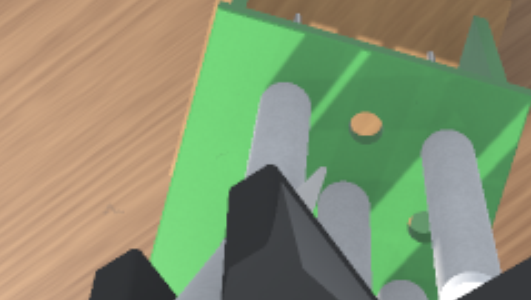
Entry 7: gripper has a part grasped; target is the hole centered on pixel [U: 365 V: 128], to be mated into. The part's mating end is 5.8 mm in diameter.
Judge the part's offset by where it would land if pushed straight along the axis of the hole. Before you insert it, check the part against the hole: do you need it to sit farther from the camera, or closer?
Farther
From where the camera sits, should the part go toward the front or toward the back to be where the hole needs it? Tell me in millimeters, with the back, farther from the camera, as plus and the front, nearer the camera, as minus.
+7.4 mm
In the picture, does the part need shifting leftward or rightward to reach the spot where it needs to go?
It needs shifting rightward.
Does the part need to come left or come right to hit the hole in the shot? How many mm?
Right, 7.0 mm
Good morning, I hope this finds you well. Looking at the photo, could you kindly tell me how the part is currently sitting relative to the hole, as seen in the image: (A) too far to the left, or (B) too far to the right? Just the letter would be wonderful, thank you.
A
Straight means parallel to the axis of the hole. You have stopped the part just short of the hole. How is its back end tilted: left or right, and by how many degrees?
Left, 5°
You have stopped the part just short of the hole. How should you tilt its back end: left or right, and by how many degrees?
Right, 5°
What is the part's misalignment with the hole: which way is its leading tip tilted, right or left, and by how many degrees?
Right, 5 degrees
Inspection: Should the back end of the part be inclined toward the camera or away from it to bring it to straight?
The back end should be inclined 15° away from the camera.
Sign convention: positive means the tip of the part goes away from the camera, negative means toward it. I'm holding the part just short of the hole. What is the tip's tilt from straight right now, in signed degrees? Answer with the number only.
15
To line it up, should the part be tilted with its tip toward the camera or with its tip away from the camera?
Tilt it 15° with its tip toward the camera.
